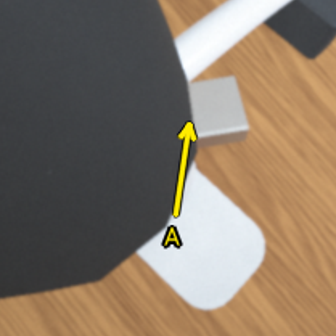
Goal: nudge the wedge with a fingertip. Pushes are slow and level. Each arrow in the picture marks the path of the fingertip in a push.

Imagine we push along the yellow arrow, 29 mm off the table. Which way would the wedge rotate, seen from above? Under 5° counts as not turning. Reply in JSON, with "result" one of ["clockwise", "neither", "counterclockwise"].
{"result": "clockwise"}
